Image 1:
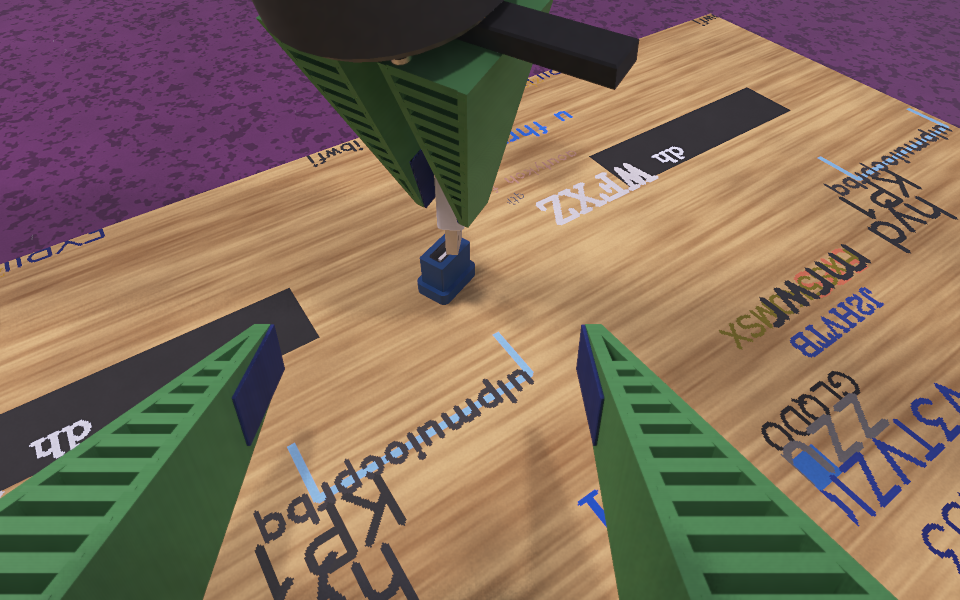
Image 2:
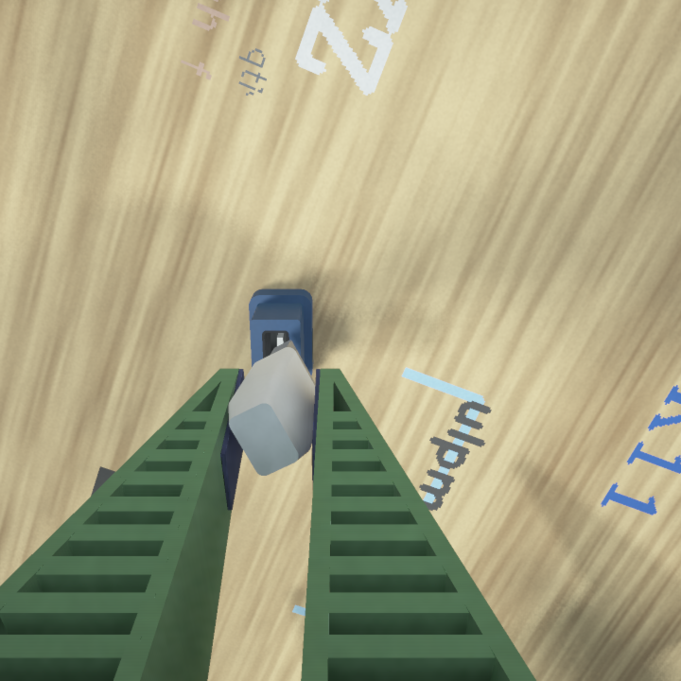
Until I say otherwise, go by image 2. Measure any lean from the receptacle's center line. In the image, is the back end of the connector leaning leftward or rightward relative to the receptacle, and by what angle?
Leftward, 4°
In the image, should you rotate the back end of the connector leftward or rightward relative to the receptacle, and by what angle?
Rightward, 4°
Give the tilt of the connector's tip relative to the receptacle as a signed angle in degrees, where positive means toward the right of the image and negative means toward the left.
+4°
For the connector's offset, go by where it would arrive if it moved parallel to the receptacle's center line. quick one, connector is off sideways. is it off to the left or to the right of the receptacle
to the right
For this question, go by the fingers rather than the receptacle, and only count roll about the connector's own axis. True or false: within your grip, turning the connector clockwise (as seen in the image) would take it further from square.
False
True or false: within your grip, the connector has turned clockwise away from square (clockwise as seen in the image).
False
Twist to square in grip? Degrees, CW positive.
+28°
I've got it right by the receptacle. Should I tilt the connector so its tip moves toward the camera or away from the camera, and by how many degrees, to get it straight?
Tip toward the camera, 4°
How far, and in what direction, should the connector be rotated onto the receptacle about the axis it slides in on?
28 degrees clockwise
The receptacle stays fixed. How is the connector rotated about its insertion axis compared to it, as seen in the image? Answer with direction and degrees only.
counterclockwise 28 degrees
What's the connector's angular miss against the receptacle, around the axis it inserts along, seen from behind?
28 degrees counterclockwise
